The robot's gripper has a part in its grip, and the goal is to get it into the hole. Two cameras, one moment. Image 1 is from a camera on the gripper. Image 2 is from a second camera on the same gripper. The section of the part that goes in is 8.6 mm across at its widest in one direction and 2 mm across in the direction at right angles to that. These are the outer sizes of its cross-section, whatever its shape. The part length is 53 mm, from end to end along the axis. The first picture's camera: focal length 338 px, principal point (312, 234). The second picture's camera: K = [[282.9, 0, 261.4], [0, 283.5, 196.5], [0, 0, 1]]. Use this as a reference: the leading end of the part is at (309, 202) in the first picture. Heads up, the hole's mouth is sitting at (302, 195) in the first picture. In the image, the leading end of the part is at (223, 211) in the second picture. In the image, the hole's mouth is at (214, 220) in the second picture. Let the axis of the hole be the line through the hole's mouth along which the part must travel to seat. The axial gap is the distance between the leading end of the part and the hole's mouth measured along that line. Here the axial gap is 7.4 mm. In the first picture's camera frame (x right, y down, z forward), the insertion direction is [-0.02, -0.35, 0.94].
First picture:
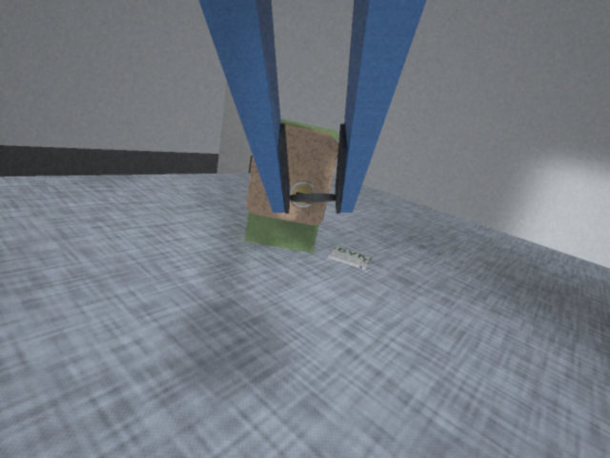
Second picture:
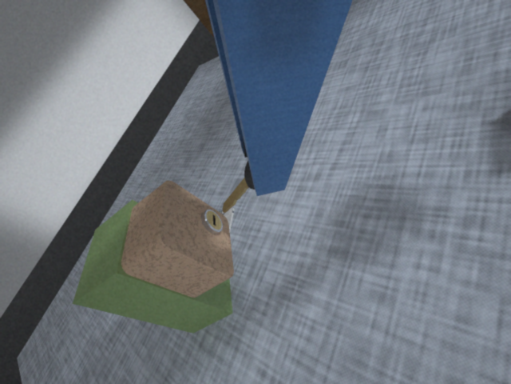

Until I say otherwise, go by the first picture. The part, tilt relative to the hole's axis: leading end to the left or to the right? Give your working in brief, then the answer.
Leading end at (309, 202)
50 mm back along its center line: (313, 196)
If it were straight, that would be at (310, 229)
The difference has a component of 3.3 px to the right
At about 2.04 px/mm, that's 3.3 / 2.04 = 1.6 mm
Its rear end leans asin(1.6 / 50) = 2° that way, so its leading end points to the left
Answer: Left

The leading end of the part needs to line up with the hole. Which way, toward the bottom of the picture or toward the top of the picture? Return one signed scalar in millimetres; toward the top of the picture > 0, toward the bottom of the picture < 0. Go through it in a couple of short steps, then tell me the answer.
Leading end at (309, 202), hole at (302, 195)
Gap along the axis ≈ 7.4 mm
Pushed straight in, it lands at (309, 199)
Its miss has a component of 4.5 px toward the bottom of the picture
Scale that way ≈ 1.5 px/mm
Offset = 4.5 / 1.5 = 3.0 mm
Answer: +3.0

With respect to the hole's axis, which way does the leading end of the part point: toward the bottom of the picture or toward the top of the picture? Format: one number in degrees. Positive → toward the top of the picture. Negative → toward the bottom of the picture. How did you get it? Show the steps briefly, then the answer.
Leading end at (309, 202)
50 mm back along its center line: (313, 196)
If it were straight, that would be at (310, 229)
The difference has a component of 30.6 px toward the top of the picture
At about 1.96 px/mm, that's 30.6 / 1.96 = 15.6 mm
Its rear end leans asin(15.6 / 50) = 18° that way, so its leading end points toward the bottom of the picture
Answer: -18

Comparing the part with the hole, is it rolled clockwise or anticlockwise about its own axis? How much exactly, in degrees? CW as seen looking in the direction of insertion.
Anticlockwise, 12°
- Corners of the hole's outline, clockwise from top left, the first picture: (296, 191), (310, 194), (309, 198), (295, 195)
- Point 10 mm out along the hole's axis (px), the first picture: (302, 198)
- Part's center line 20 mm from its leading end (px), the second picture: (239, 192)
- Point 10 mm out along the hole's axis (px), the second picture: (225, 212)
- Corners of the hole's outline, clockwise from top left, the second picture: (212, 214), (215, 215), (215, 226), (213, 224)
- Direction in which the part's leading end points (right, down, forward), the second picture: [-0.57, 0.62, 0.54]
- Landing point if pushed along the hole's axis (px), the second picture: (216, 216)
